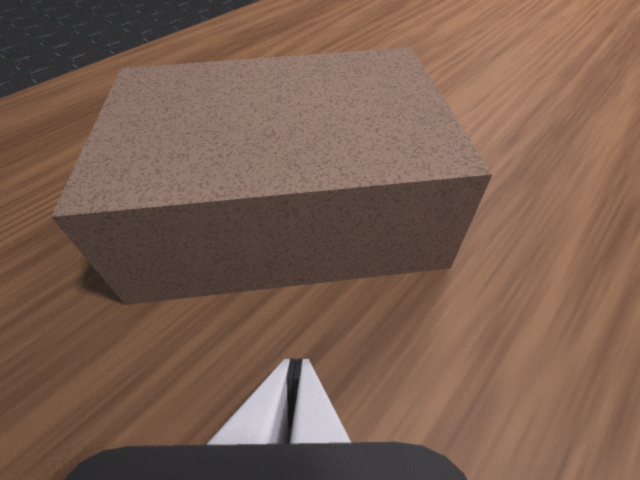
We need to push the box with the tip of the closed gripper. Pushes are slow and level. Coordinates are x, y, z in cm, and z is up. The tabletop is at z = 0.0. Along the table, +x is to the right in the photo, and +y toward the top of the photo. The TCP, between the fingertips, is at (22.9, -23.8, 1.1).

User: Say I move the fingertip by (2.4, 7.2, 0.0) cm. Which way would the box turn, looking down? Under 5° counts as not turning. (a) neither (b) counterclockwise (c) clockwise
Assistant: b

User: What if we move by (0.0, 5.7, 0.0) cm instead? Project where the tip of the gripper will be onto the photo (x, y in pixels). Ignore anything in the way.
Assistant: (301, 255)

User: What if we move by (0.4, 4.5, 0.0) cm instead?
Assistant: (310, 278)

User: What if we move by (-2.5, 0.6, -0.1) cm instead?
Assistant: (231, 367)

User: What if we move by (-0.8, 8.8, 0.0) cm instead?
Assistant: (287, 208)
